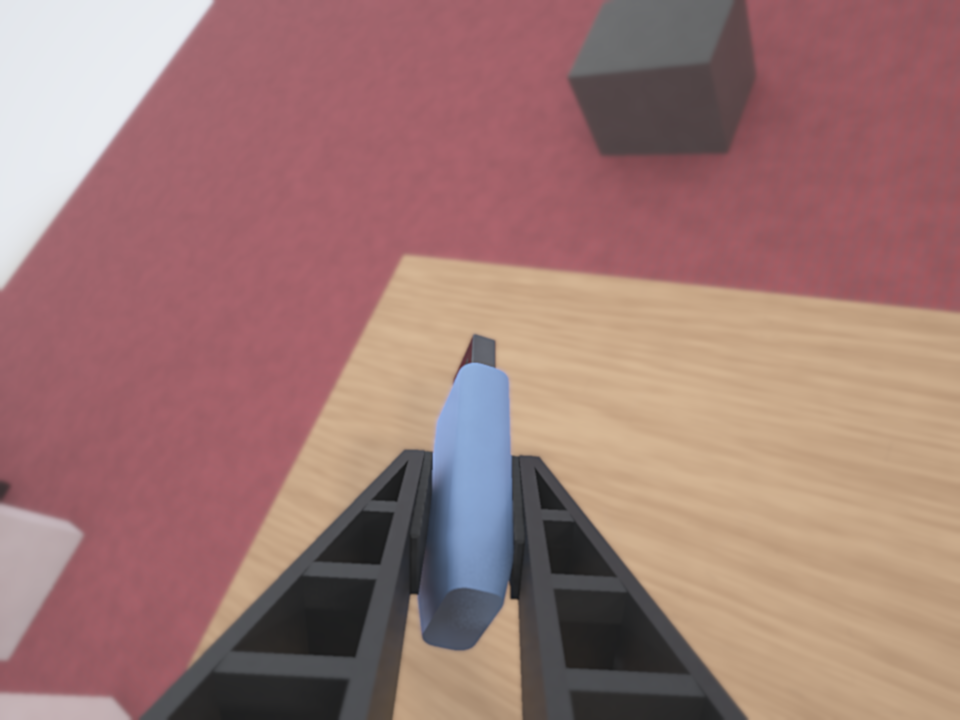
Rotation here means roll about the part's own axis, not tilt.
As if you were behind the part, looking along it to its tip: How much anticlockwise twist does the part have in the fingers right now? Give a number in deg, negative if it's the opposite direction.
-17.6
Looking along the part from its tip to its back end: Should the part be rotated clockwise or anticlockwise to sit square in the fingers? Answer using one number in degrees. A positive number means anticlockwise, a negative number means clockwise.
-17.6
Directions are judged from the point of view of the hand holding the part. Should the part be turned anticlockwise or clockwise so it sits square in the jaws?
anticlockwise
